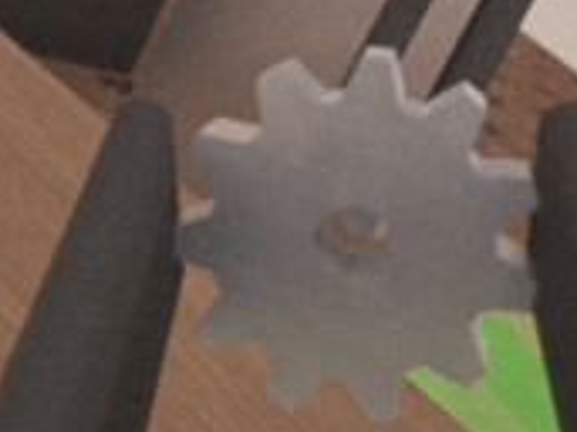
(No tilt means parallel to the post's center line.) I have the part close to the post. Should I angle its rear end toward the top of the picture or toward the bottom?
Top
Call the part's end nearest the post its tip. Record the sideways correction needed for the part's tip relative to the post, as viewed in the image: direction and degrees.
Left, 4°
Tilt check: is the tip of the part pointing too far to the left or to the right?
right
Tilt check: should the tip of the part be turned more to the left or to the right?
left
